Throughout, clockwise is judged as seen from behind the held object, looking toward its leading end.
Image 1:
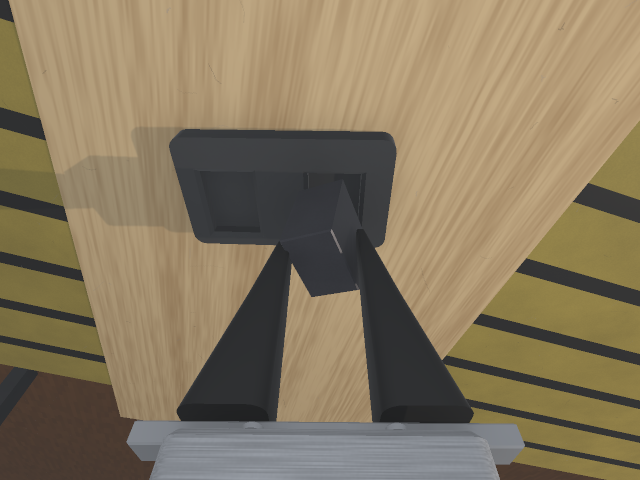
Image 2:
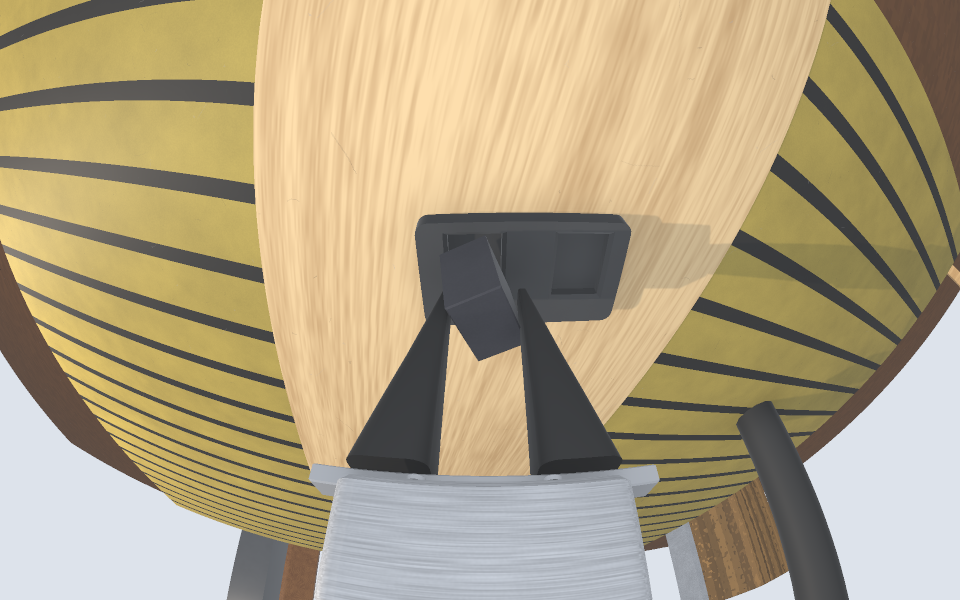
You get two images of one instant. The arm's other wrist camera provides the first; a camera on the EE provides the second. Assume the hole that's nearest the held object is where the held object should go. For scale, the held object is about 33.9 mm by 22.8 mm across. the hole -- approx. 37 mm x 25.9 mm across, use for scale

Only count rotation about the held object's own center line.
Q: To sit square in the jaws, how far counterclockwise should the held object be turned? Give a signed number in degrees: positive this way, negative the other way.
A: -22
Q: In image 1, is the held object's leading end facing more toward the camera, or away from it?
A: away
